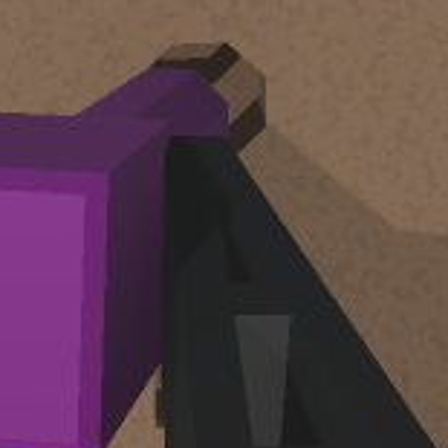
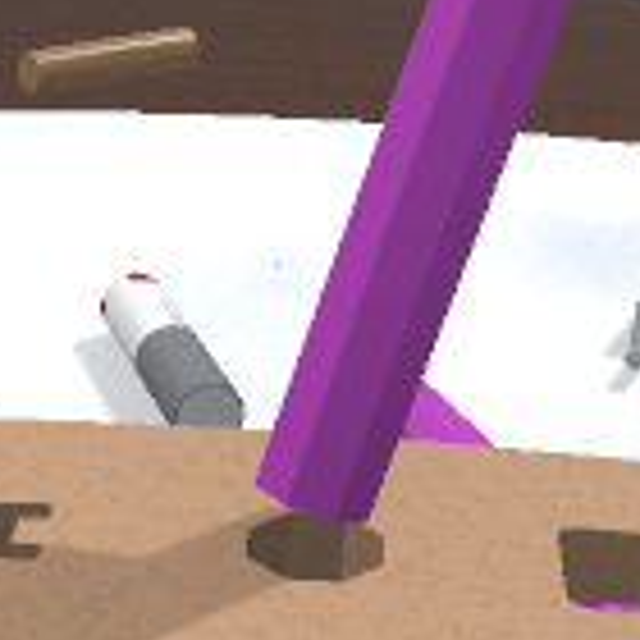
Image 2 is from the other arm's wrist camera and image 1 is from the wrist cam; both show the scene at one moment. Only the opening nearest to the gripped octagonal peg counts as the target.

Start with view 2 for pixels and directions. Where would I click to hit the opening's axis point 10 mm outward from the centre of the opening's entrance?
[323, 438]
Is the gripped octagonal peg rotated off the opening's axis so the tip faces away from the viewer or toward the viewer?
Toward
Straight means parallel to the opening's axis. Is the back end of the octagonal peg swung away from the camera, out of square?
Yes
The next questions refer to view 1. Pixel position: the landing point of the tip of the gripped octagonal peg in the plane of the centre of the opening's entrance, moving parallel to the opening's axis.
[169, 111]
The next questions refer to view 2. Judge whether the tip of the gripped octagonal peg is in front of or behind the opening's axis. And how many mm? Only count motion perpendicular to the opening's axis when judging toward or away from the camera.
Behind, 3 mm
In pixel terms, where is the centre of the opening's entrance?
[315, 546]
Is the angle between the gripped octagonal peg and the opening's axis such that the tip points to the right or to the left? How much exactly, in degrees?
Left, 15.3 degrees
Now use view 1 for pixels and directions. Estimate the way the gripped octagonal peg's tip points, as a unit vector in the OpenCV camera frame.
[0.20, -0.13, 0.97]
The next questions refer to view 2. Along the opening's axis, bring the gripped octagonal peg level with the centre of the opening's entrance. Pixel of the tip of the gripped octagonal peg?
[310, 529]
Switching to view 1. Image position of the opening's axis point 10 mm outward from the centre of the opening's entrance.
[207, 148]
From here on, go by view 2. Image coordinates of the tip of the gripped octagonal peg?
[312, 496]
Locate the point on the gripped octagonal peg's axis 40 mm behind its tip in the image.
[481, 43]
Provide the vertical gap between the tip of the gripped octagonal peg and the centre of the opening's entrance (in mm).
3 mm
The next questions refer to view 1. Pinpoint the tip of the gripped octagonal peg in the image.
[171, 125]
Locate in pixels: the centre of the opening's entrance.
[200, 104]
